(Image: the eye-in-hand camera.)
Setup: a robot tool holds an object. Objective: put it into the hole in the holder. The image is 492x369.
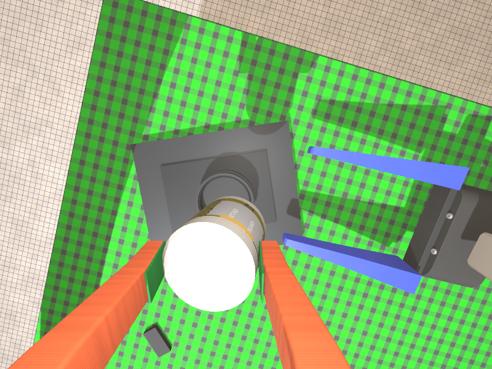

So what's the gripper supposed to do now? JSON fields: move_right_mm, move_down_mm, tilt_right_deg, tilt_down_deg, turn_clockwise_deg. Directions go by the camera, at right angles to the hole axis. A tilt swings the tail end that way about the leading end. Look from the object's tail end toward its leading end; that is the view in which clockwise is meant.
{"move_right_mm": -12.4, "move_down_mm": -1.8, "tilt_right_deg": 10, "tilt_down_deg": -4, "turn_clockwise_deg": 0}

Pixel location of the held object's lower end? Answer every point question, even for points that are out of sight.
(232, 227)

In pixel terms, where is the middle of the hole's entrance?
(224, 202)

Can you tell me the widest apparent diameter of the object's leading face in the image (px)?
60 px

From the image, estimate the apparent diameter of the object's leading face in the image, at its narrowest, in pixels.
55 px

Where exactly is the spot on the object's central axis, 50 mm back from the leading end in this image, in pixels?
(206, 269)

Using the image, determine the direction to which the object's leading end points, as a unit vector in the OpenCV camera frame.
[0.18, -0.18, 0.97]

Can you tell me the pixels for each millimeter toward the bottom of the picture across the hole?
1.0

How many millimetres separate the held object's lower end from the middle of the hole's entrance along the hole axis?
Hard to tell when looking along the axis: probably 70 to 94 mm. A side view would settle it.

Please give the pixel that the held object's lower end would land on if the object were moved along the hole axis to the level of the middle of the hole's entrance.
(237, 204)

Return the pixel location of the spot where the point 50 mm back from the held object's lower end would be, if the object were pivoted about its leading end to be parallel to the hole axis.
(226, 262)
